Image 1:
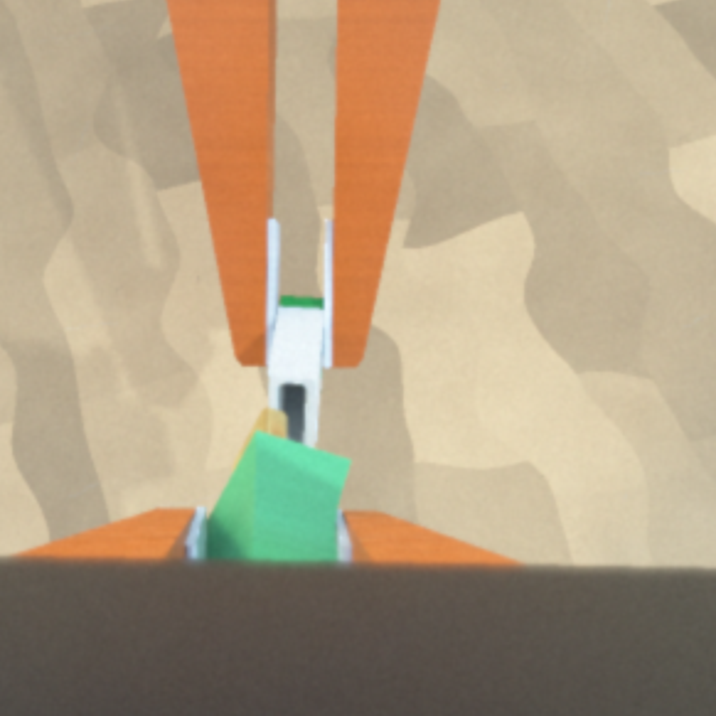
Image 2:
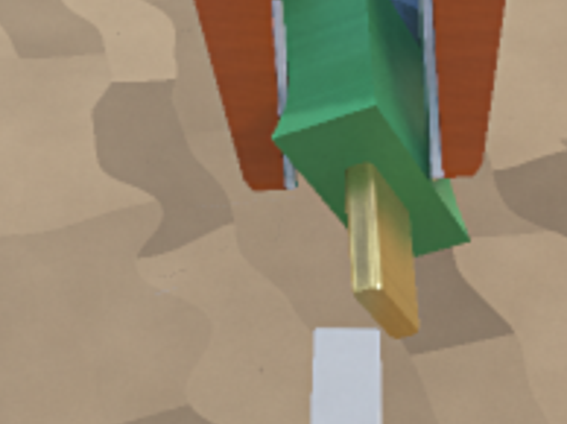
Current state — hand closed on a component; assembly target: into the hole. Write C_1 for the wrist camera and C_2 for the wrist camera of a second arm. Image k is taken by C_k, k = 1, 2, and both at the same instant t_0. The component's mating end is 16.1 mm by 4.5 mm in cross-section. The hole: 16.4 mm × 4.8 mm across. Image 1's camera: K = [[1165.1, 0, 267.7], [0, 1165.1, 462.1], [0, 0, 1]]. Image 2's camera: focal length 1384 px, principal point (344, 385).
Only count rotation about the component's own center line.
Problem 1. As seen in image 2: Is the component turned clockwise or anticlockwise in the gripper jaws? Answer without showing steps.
anticlockwise

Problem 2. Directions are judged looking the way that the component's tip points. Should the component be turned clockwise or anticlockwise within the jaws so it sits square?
anticlockwise

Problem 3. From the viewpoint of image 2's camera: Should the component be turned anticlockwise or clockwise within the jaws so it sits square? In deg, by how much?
clockwise, 22°

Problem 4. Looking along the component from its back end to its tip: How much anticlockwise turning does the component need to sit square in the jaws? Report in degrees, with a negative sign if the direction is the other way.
22
